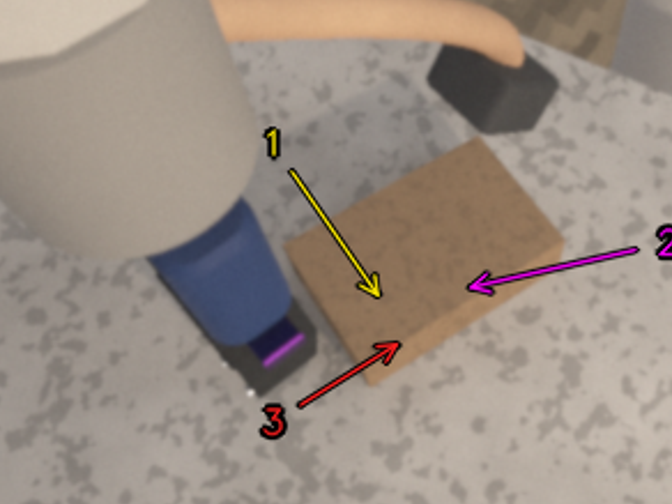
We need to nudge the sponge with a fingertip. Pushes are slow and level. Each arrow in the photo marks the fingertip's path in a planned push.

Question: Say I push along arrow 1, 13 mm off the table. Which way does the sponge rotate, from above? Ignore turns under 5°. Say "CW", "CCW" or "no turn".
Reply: CCW
